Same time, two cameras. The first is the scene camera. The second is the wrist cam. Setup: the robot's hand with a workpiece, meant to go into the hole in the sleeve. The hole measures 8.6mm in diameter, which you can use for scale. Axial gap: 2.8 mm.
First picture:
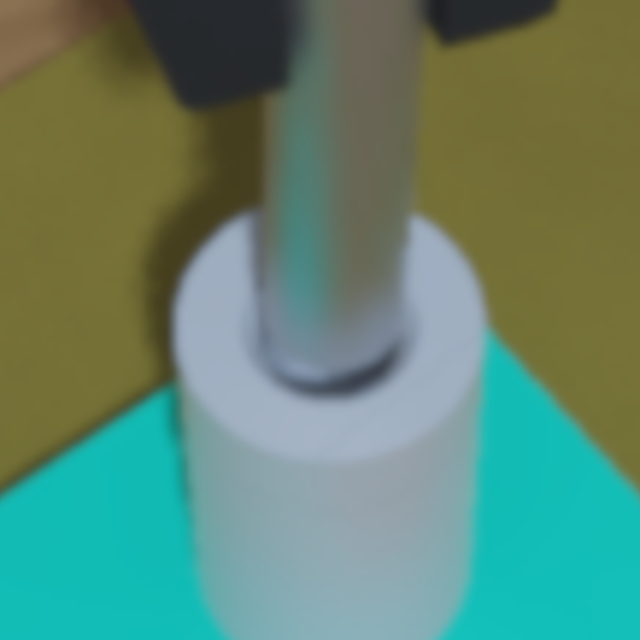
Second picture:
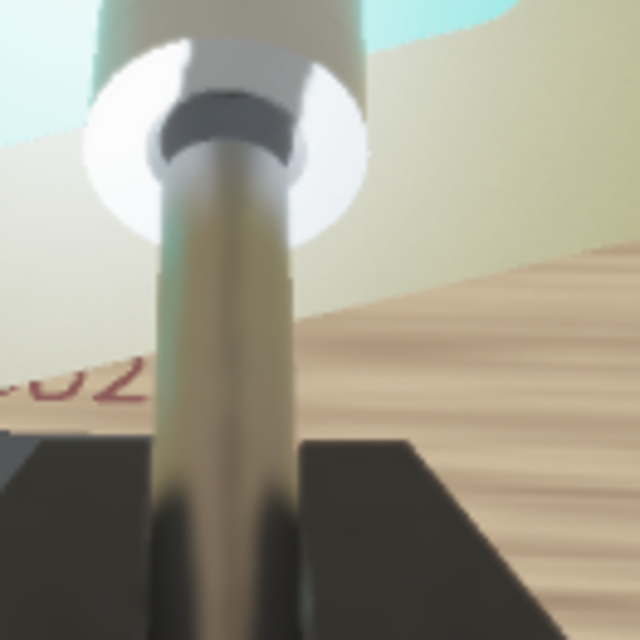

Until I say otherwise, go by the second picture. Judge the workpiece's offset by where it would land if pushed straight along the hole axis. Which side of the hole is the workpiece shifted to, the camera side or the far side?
The far side, 1 mm.
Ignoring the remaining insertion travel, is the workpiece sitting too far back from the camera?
Yes.
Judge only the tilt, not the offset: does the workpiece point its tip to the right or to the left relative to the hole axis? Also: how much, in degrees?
1.6° left
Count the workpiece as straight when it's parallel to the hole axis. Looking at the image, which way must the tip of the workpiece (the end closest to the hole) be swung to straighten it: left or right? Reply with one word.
right
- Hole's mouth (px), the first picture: (330, 324)
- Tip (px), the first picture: (333, 310)
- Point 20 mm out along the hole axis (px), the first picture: (326, 135)
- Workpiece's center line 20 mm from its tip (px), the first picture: (341, 117)
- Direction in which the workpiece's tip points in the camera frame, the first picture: [-0.08, 0.45, 0.89]
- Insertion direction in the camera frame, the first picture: [-0.05, 0.45, 0.89]
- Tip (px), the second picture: (224, 188)
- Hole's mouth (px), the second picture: (225, 151)
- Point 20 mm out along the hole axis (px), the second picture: (216, 370)
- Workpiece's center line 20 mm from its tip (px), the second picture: (224, 416)
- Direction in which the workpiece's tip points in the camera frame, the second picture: [0.00, -0.66, 0.75]
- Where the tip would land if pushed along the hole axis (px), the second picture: (225, 160)
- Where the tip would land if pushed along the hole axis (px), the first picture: (333, 334)
